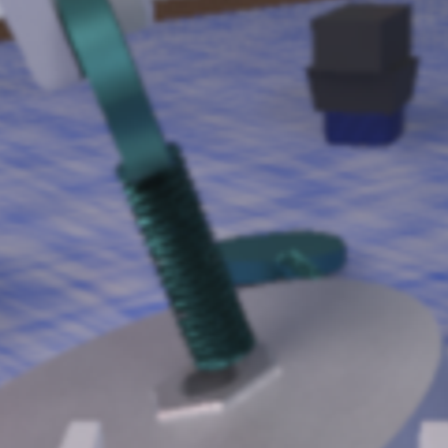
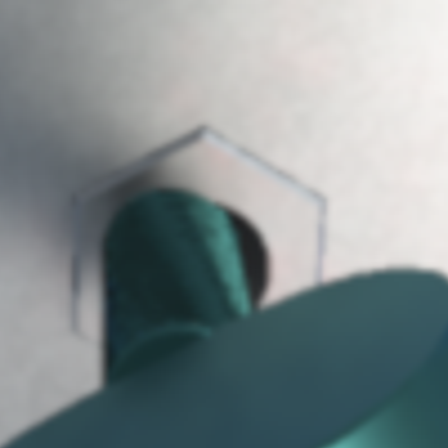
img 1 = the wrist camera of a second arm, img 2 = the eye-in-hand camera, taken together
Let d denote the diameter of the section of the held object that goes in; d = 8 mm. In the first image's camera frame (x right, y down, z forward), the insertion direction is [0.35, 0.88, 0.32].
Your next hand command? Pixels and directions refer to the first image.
Move the held object 2.4 mm left and 0.7 mm closer to the camera. Then slide it straight in.
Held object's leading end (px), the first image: (225, 354)
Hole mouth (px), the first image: (212, 376)
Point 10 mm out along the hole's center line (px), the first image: (179, 299)
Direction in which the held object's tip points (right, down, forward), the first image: [0.34, 0.88, 0.32]
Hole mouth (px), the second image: (198, 270)
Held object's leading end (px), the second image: (168, 250)
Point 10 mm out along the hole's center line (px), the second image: (206, 327)
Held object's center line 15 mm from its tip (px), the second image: (176, 336)
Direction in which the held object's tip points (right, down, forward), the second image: [0.00, -0.29, 0.96]
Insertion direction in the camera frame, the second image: [0.00, -0.30, 0.95]
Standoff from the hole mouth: 1.6 mm
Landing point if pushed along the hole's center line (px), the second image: (167, 241)
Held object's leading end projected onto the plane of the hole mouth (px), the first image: (230, 366)
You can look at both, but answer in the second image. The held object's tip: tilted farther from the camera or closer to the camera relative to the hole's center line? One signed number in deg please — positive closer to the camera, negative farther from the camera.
-1
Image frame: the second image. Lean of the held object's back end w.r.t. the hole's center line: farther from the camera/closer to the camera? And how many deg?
1° closer
